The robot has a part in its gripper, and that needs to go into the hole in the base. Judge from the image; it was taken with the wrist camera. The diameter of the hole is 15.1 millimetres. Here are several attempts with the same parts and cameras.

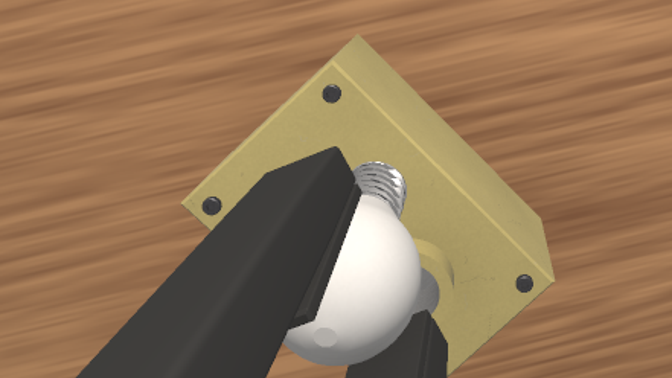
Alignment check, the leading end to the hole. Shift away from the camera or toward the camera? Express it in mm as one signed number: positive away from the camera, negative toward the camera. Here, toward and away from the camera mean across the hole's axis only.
25.9

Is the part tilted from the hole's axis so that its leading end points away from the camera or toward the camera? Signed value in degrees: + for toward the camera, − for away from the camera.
10

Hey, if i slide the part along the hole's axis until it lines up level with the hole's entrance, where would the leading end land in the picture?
x=379, y=180

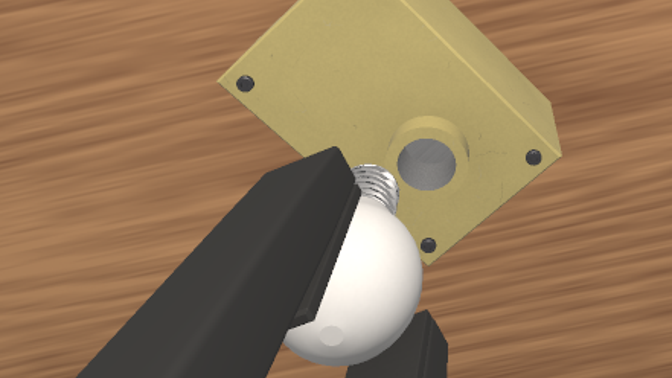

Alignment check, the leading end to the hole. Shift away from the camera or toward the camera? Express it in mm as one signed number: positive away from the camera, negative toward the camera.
3.4

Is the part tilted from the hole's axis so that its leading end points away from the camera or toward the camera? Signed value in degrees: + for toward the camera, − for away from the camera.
-1

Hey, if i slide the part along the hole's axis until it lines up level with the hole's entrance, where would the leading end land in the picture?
x=383, y=143

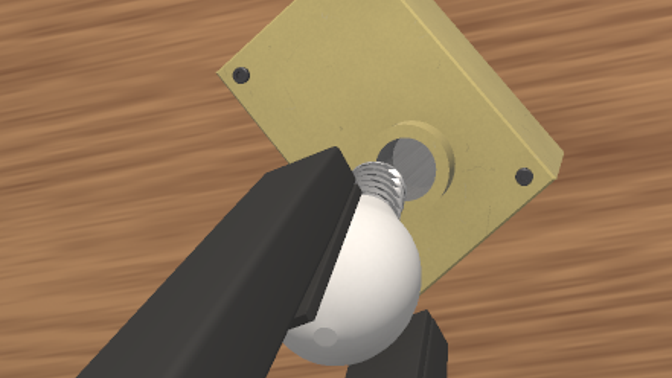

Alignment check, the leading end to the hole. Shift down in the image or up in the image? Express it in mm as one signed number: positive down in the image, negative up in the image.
-1.6

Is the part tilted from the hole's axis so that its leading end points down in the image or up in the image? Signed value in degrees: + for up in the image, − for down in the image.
19

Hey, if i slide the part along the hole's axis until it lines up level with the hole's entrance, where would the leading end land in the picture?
x=392, y=175

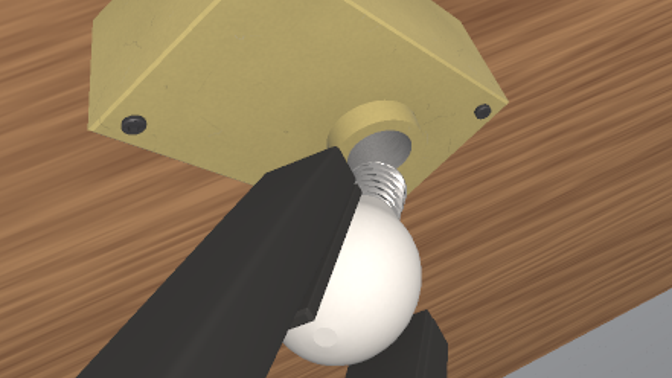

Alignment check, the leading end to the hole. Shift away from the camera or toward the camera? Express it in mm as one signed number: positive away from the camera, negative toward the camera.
-1.9

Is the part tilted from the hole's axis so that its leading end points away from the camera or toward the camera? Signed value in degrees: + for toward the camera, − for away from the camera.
-26

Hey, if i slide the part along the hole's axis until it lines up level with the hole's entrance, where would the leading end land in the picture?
x=368, y=164
